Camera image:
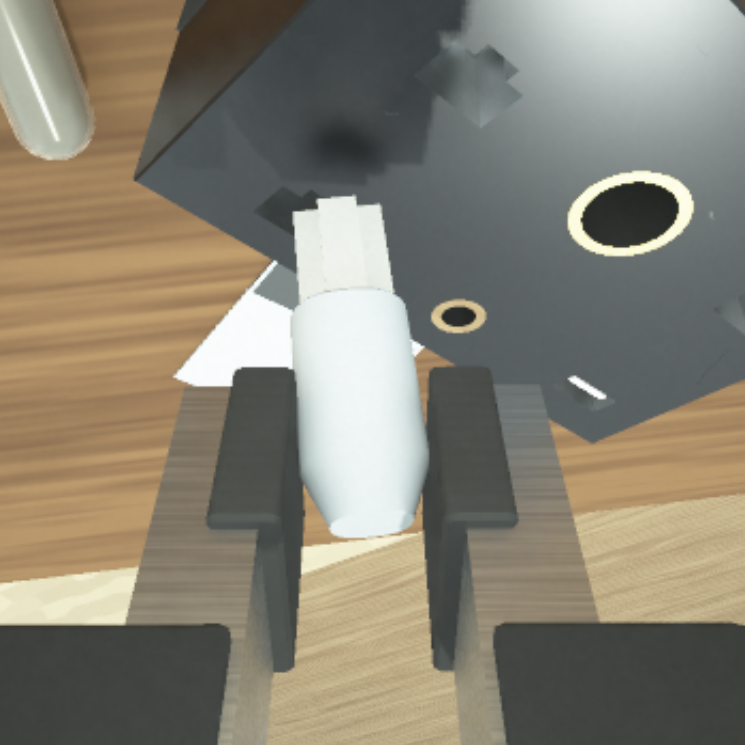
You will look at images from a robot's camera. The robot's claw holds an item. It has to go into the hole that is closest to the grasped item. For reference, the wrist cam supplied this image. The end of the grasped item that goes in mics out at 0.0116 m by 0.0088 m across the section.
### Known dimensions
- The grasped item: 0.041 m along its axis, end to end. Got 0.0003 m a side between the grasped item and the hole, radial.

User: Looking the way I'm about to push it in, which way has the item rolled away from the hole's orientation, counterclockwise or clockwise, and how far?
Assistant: Counterclockwise, 42°.
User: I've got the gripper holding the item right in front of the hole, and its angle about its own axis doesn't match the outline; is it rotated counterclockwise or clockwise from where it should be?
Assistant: It's rotated 42° counterclockwise from where it should be.
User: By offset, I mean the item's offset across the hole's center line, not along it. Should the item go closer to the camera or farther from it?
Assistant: Farther
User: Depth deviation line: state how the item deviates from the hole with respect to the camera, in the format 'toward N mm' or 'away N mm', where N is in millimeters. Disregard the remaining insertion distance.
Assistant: toward 8.0 mm
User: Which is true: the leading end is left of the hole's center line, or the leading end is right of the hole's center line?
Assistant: right
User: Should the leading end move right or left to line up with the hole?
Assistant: left
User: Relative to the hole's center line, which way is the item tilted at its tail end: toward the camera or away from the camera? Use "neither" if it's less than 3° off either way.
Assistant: away
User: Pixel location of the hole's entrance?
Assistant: (300, 219)
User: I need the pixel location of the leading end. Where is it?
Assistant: (337, 221)
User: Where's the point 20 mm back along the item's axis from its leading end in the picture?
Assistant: (352, 350)
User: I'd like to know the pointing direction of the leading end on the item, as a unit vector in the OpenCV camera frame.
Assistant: [-0.11, -0.80, 0.59]
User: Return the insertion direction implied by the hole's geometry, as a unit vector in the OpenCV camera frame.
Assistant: [0.04, -0.74, 0.67]
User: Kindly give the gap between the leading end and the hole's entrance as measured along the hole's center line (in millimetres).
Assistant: 7.2 mm
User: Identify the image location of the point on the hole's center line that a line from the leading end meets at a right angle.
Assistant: (296, 256)
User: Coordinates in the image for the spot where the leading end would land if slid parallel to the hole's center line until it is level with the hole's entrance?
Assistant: (340, 184)
